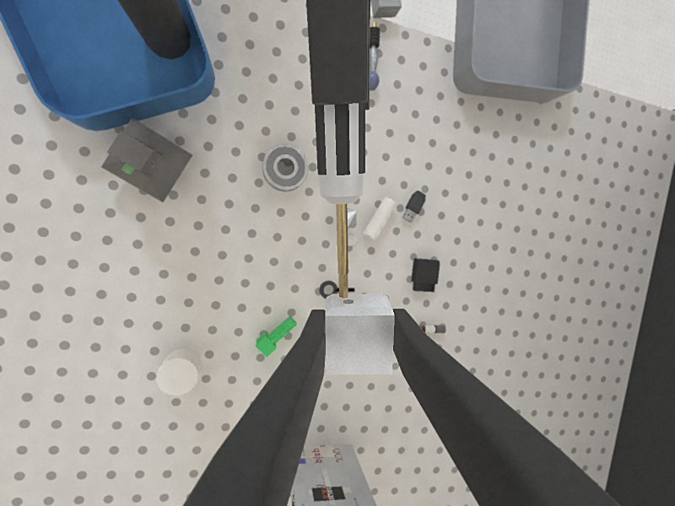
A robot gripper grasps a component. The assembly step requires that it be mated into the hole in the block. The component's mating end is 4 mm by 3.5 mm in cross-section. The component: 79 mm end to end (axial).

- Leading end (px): x=343, y=296
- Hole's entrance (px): x=348, y=301
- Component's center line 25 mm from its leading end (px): x=342, y=235
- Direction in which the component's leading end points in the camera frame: [0.03, 0.94, 0.33]
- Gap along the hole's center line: 3 mm
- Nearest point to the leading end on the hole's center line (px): x=348, y=293
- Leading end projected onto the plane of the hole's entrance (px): x=343, y=304
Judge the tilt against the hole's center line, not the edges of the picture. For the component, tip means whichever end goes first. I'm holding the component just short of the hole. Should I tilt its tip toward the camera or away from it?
Toward the camera.
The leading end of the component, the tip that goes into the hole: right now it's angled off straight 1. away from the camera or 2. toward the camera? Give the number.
1
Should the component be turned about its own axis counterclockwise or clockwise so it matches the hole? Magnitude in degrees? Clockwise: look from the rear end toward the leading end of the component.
Unclear from this view: probably between 7° clockwise and 39° counterclockwise. I'd look again from closer, or from another side.
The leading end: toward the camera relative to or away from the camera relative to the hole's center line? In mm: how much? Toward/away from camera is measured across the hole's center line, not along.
2 mm toward
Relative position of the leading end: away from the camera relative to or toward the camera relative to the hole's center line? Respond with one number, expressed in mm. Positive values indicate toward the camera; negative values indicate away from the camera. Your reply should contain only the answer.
2
